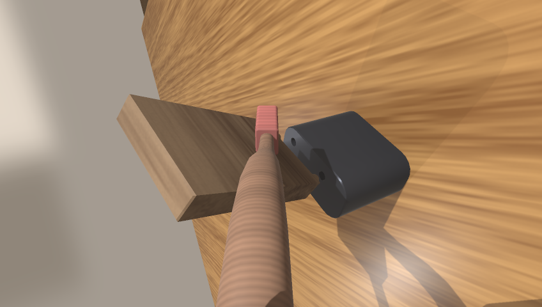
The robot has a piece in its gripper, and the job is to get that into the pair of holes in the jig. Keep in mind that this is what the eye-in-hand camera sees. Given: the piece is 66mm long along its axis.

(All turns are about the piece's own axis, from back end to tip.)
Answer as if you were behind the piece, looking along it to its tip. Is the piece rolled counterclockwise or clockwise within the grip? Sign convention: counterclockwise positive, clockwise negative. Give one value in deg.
-24
